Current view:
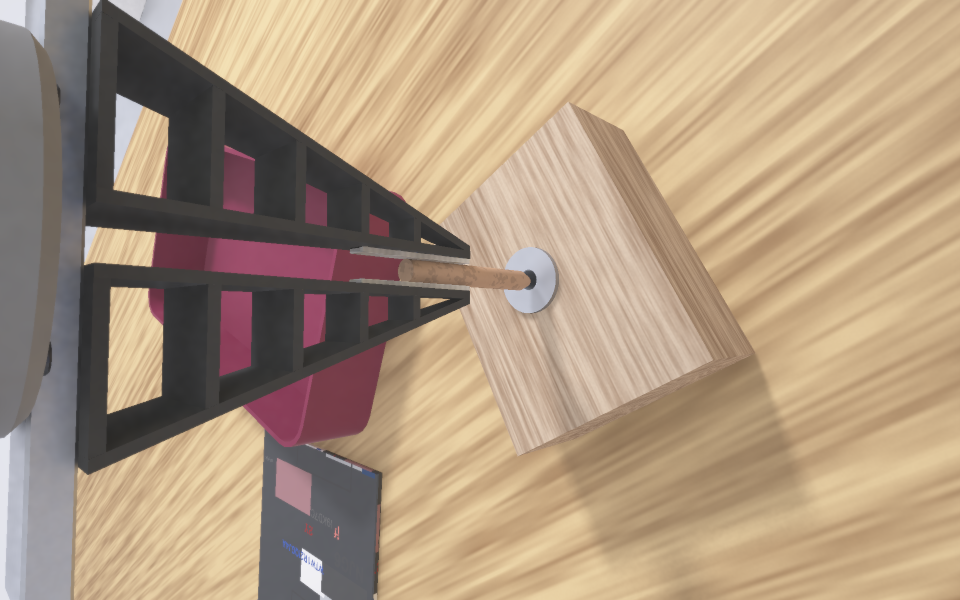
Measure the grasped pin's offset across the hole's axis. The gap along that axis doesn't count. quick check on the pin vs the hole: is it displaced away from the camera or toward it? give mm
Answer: toward the camera, 1.6 mm
